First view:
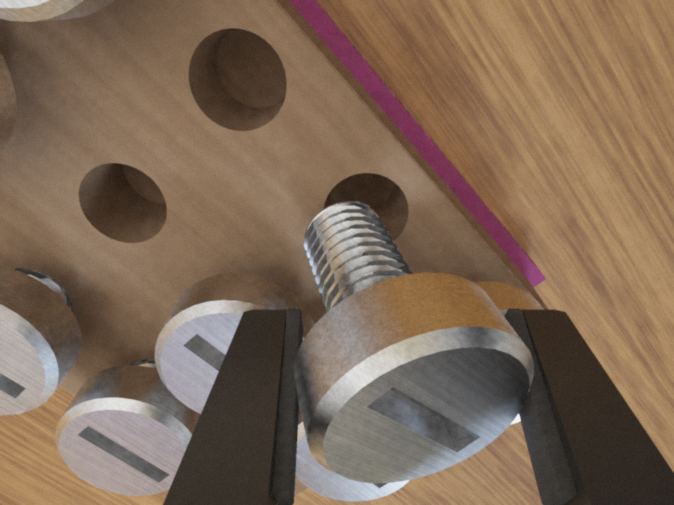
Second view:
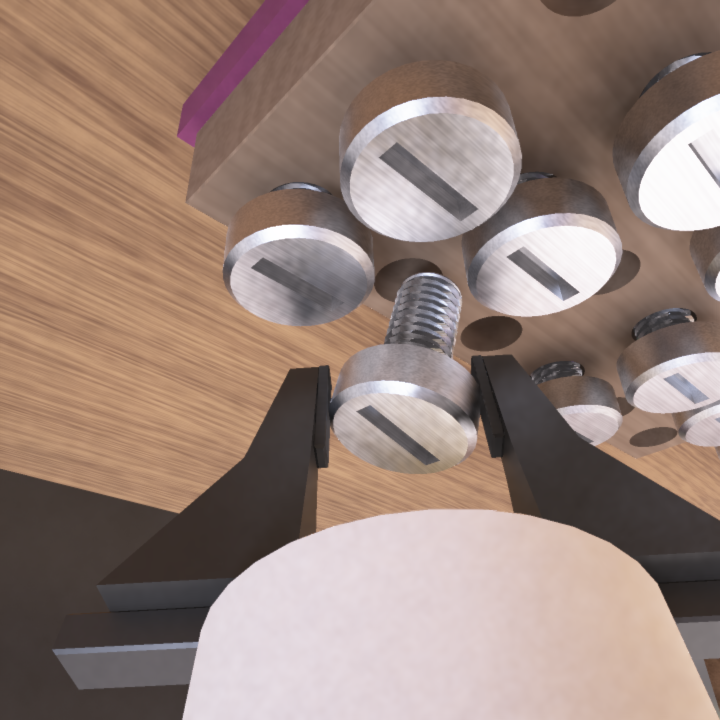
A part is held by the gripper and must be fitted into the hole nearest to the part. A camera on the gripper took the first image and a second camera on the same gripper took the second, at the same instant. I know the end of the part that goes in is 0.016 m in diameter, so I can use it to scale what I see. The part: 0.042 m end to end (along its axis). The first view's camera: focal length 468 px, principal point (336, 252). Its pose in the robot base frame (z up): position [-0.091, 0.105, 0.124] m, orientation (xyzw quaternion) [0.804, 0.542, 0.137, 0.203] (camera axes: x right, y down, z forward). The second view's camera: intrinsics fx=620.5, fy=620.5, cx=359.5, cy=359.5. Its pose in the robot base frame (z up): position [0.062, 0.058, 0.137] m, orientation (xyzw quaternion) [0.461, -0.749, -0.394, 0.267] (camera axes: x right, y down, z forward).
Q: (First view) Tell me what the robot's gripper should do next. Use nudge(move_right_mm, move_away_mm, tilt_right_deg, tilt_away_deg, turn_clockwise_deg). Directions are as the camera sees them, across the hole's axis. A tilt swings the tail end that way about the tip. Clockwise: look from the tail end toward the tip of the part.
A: nudge(4.9, -1.3, -13, -10, 0)
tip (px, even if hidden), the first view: (342, 234)
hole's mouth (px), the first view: (365, 213)
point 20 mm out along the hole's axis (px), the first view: (372, 262)
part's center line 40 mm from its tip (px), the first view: (422, 408)
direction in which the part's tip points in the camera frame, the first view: [-0.25, -0.59, 0.77]
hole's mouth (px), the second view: (408, 281)
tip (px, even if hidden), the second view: (430, 295)
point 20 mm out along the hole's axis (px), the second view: (415, 347)
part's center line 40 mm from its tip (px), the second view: (401, 427)
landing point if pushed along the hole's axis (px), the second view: (427, 276)
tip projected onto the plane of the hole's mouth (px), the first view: (342, 221)

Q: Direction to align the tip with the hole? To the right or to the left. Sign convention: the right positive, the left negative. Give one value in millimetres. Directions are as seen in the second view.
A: -4.9

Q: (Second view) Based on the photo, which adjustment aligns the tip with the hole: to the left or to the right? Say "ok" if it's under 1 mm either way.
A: left

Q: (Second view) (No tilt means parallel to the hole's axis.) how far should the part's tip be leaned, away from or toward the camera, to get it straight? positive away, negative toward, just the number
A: -10°

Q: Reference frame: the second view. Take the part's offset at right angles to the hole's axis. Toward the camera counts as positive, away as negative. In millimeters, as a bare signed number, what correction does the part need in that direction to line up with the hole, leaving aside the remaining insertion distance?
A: -1.3

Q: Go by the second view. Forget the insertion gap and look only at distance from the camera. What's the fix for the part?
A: Move it away from the camera.
